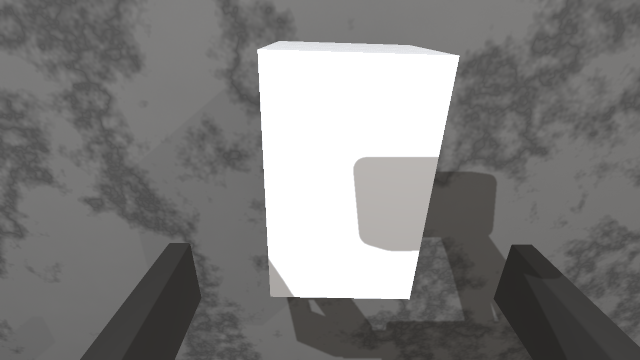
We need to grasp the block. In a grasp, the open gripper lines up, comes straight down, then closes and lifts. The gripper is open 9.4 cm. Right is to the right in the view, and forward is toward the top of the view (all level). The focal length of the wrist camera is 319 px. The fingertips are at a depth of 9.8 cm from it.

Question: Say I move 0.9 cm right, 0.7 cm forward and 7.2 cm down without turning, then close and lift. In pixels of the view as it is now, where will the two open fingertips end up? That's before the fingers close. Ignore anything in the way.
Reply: (260, 160) and (448, 162)

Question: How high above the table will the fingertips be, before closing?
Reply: 2.4 cm

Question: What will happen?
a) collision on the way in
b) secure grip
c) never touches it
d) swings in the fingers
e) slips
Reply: b

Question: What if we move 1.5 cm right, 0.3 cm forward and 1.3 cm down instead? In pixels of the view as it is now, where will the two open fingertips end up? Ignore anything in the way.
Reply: (252, 237) and (528, 238)

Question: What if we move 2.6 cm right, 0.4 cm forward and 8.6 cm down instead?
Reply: (297, 156) and (469, 157)
